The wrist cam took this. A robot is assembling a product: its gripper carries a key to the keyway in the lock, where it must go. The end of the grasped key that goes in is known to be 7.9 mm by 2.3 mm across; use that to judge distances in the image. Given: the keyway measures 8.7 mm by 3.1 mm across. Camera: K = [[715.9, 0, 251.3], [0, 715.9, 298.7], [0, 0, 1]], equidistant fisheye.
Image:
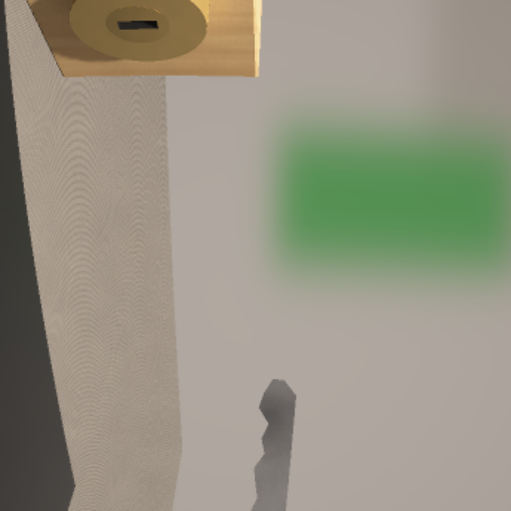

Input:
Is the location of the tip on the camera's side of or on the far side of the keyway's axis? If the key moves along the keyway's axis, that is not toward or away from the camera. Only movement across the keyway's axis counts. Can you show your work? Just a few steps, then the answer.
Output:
Tip at x=278, y=379, keyway at x=137, y=24
Gap along the axis ≈ 70.7 mm
Pushed straight in, it lands at x=287, y=82
Its miss has a component of 47.3 px away from the camera
Scale that way ≈ 2.37 px/mm
Offset = 47.3 / 2.37 = 20.0 mm
=> far side
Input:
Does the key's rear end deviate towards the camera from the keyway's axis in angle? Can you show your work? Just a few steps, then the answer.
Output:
If it were straight, the key would be seen about 83° from end-on
It's seen about 88° from end-on
Its rear end leans 88 - 83 = 5° away from the camera, so its tip points towards the camera
=> no
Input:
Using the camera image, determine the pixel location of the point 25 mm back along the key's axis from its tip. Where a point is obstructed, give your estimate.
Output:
x=267, y=498
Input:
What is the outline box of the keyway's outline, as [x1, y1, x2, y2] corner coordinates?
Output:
[116, 20, 158, 29]
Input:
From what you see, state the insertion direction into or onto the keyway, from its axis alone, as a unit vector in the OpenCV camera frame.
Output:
[0.04, -0.97, 0.23]
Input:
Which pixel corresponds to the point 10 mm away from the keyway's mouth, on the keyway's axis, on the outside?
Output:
x=132, y=63
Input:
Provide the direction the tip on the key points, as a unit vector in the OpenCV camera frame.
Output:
[0.09, -0.98, 0.15]
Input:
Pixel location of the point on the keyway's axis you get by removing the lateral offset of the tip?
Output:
x=101, y=355
